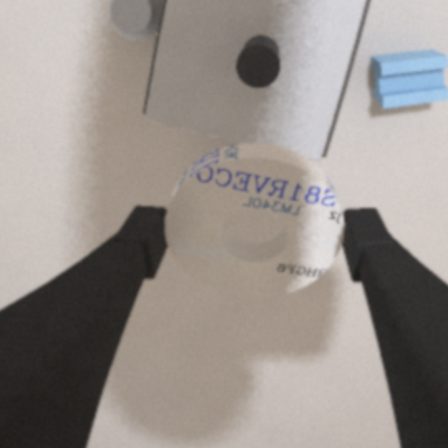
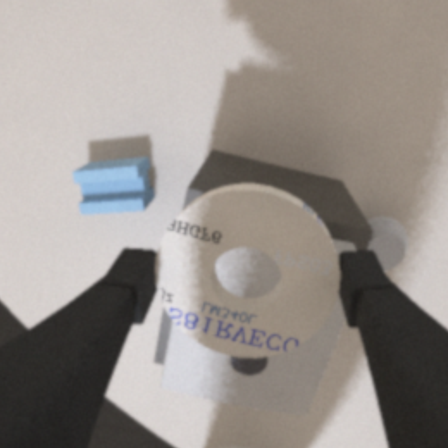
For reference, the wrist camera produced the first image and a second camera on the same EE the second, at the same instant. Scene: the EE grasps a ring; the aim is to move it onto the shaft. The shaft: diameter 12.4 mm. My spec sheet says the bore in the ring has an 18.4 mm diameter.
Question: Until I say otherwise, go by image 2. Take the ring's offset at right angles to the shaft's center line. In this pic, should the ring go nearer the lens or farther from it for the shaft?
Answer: Farther

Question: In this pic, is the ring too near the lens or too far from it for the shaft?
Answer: Too near

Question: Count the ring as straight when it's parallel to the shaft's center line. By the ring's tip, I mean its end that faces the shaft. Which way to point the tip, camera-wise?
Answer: Toward the camera.

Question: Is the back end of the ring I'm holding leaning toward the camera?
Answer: Yes.

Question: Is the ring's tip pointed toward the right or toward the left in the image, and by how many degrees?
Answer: Toward the right, 3°
